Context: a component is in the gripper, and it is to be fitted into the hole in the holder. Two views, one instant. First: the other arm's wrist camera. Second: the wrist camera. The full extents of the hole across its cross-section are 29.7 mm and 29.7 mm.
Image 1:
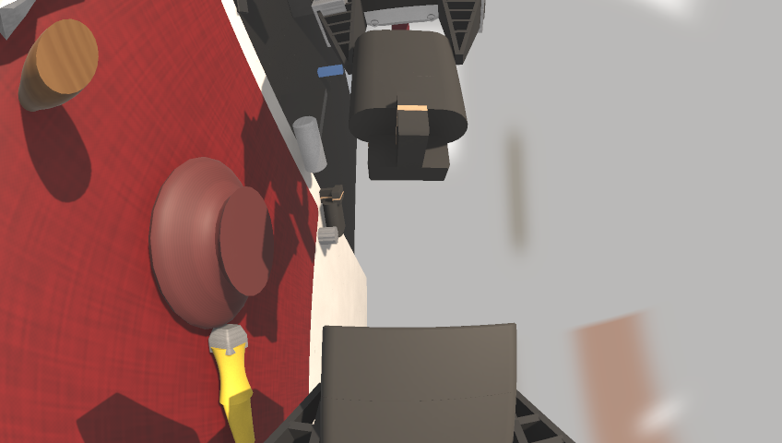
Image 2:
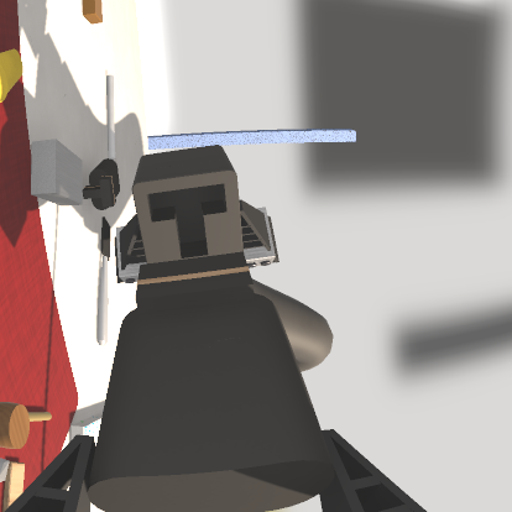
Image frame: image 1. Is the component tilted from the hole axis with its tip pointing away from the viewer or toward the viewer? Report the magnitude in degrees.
0 degrees
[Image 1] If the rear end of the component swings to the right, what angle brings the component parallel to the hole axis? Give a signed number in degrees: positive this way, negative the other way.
0
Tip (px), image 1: (410, 160)
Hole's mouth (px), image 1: (414, 327)
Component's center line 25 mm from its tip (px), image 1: (407, 102)
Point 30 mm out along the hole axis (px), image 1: (413, 218)
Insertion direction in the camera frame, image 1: [-0.02, 0.94, -0.34]
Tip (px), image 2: (197, 297)
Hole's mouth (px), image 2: (190, 224)
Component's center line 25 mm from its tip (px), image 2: (202, 360)
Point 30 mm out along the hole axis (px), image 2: (194, 263)
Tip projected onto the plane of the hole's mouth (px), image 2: (189, 223)
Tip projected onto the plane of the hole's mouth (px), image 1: (413, 327)
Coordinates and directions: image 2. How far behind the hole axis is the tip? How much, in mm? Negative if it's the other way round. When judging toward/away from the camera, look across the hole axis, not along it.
0
